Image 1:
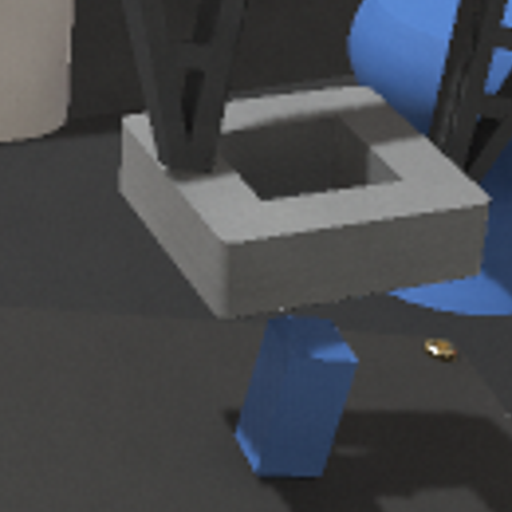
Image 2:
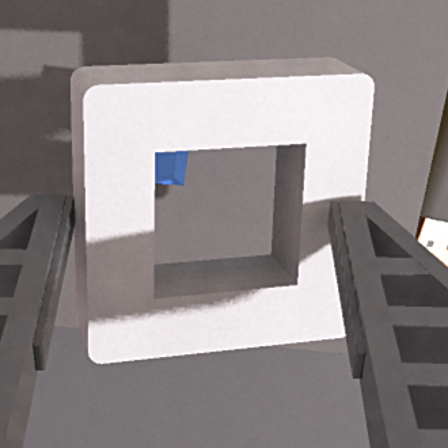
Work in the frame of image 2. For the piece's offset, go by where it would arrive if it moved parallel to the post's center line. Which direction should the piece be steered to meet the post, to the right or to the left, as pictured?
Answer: It should be steered to the left.
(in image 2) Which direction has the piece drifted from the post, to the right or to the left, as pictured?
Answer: It has drifted to the right.
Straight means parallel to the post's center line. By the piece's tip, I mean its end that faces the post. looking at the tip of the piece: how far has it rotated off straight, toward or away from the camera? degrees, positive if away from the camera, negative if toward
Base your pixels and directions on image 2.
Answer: -2.4°
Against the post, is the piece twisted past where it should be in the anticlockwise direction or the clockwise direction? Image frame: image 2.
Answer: anticlockwise
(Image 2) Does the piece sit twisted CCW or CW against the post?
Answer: It sits twisted 6.4° CCW.
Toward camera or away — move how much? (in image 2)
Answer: 2.5 mm toward the camera.
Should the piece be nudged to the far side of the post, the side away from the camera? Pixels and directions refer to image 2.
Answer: No
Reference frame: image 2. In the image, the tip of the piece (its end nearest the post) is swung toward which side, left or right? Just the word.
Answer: left
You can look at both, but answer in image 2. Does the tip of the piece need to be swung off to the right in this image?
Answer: Yes.
